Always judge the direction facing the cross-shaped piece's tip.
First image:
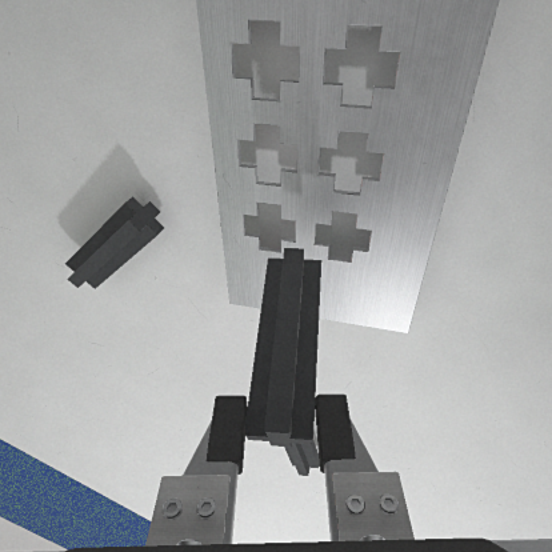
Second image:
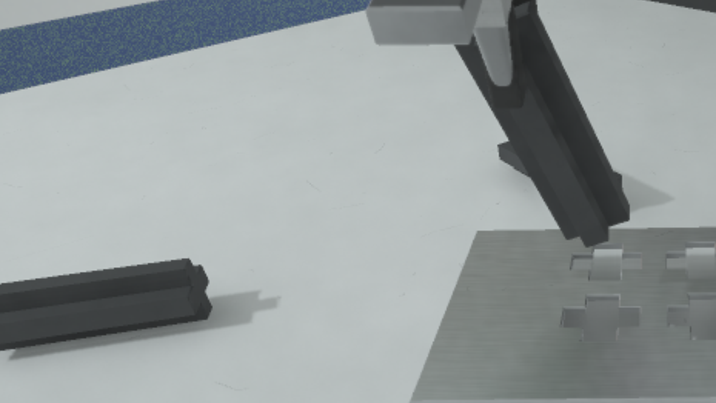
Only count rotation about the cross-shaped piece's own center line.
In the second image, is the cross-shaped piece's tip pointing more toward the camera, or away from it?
away
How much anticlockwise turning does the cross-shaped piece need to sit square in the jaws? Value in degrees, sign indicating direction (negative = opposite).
3
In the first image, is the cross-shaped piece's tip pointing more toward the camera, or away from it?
away
